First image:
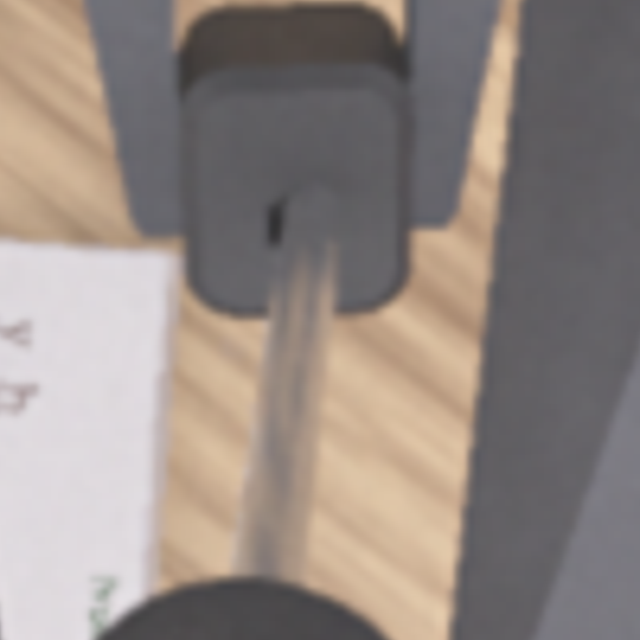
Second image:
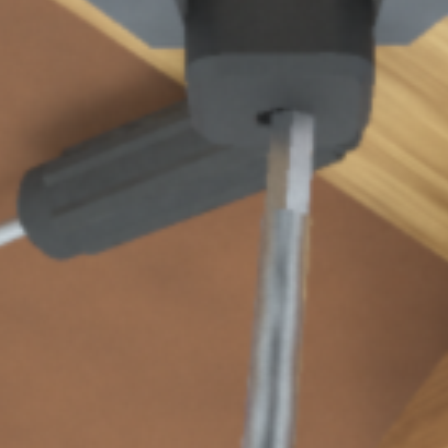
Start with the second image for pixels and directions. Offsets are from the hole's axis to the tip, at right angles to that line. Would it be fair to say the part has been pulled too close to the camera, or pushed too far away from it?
pulled

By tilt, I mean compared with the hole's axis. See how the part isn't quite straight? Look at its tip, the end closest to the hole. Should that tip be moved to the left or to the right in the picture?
Left

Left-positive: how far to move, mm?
1 mm
